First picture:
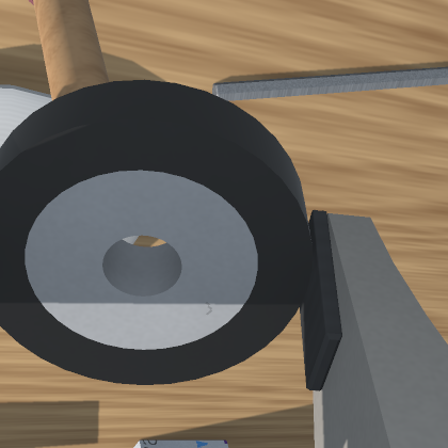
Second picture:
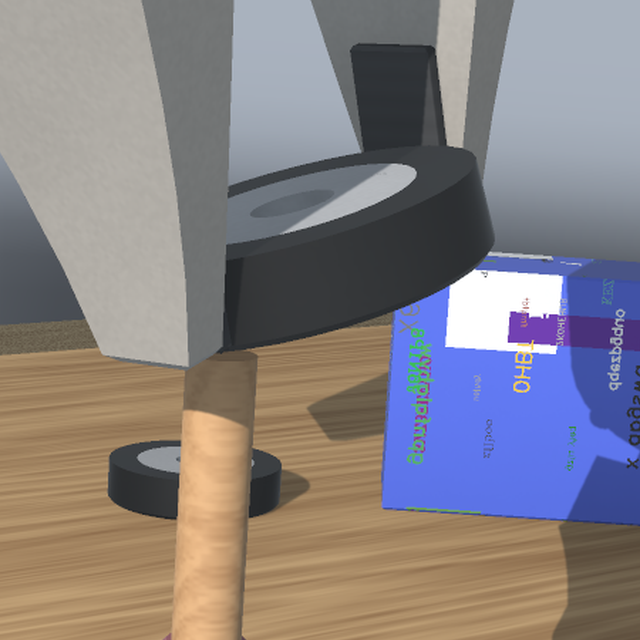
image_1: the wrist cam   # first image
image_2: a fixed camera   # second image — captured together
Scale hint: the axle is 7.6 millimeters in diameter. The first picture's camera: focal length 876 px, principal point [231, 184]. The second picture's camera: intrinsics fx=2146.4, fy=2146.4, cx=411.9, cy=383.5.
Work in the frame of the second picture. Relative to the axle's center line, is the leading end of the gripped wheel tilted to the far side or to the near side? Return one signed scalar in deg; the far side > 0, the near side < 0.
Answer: 5

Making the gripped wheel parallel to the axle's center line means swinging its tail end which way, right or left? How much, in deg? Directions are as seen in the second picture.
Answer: right, 18°

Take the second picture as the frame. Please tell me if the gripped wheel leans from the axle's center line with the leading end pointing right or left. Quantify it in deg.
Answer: right, 18°

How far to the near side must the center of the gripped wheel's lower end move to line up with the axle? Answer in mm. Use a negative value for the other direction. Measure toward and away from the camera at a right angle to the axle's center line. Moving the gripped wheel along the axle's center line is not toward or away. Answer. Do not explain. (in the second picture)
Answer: 0.5

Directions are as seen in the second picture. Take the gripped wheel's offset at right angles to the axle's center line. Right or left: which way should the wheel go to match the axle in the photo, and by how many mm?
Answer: Left, 9.3 mm

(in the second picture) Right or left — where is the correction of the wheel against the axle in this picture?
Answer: Left

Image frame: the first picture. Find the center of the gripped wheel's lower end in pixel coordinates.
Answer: [146, 218]

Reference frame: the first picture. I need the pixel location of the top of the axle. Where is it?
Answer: [91, 136]

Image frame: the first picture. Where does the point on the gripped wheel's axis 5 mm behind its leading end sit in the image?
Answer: [144, 243]

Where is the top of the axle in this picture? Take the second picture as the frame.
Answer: [221, 354]

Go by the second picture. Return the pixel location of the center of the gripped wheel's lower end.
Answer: [314, 287]

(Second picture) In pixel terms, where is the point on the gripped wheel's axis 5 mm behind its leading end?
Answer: [302, 242]

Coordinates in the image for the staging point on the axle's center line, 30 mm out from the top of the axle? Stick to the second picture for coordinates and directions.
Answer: [237, 66]

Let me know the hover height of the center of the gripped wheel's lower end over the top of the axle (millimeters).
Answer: 7.6 mm

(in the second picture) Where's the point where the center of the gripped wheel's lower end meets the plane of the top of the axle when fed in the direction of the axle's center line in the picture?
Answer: [310, 358]

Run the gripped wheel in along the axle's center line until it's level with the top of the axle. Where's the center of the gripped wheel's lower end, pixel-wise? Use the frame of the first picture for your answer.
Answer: [134, 174]

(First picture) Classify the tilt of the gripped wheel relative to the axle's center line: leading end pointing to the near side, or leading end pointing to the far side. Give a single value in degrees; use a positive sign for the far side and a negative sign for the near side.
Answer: 15

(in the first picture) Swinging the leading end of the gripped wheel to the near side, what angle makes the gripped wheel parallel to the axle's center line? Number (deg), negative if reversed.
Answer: 15
